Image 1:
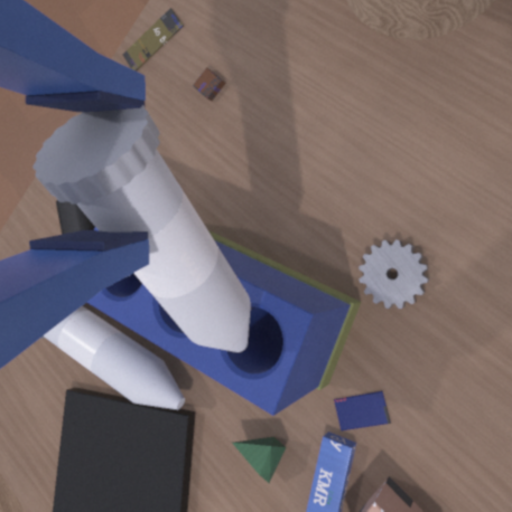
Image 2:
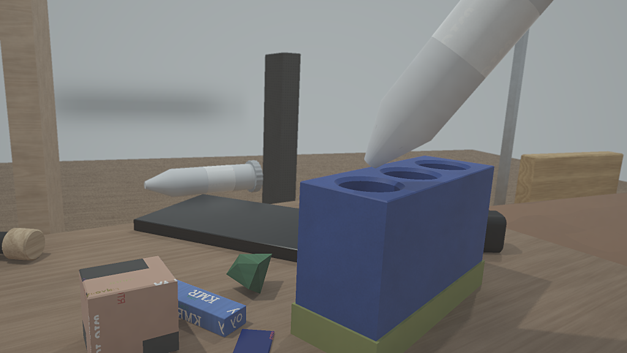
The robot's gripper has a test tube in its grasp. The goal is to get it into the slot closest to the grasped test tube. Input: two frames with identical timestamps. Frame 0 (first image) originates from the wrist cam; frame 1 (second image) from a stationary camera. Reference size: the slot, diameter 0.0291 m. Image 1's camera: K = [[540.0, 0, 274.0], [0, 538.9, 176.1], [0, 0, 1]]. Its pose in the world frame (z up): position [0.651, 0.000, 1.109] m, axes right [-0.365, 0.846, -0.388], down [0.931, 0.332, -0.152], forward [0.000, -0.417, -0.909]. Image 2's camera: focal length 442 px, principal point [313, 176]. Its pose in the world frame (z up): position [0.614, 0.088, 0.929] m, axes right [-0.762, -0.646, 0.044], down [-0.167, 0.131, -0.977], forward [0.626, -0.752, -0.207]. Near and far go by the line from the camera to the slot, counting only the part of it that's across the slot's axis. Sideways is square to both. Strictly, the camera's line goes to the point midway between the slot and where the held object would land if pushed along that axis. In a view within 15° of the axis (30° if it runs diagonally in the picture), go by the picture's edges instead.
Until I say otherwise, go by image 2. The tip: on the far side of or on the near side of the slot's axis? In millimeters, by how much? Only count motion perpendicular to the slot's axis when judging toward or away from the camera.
Far side, 1.2 mm
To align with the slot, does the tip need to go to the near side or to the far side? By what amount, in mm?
Near side, 1.2 mm
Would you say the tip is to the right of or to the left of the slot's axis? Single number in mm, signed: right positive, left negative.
-0.3
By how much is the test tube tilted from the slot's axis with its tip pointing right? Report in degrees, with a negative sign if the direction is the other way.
-34
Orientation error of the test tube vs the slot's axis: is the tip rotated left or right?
Left
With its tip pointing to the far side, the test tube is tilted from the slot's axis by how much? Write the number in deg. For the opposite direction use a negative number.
7
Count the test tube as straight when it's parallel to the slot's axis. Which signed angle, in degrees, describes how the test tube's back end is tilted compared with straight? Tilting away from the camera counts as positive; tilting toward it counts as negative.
-7°
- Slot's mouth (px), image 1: [251, 340]
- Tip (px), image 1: [239, 344]
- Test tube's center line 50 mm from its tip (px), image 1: [191, 278]
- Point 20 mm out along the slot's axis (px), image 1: [230, 346]
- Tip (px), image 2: [370, 163]
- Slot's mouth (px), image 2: [369, 183]
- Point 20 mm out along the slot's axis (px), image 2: [372, 141]
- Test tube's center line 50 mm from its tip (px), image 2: [442, 76]
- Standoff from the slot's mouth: 9.4 mm
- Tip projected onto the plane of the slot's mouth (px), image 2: [368, 183]
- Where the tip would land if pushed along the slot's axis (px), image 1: [249, 341]
